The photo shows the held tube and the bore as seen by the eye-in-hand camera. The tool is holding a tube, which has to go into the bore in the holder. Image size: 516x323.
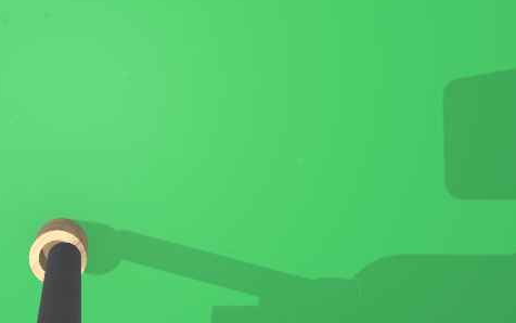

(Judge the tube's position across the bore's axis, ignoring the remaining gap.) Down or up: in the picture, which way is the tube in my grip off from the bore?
up
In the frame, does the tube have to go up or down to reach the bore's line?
It has to go down in the frame.
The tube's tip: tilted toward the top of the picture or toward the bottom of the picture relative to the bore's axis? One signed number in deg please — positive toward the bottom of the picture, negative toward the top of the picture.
-4
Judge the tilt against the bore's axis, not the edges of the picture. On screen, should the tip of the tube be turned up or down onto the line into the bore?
down
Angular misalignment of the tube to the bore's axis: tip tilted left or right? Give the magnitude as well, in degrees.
2 degrees left
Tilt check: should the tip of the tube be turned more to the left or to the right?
right
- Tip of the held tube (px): (64, 258)
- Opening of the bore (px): (57, 258)
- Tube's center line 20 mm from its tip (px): (62, 287)
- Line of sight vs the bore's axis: 14 degrees
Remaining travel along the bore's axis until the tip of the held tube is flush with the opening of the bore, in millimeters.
Unclear from nearly end-on: roughly 0 to 17 mm. A look from the side would help.
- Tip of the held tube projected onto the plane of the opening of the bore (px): (66, 250)
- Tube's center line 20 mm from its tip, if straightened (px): (59, 280)
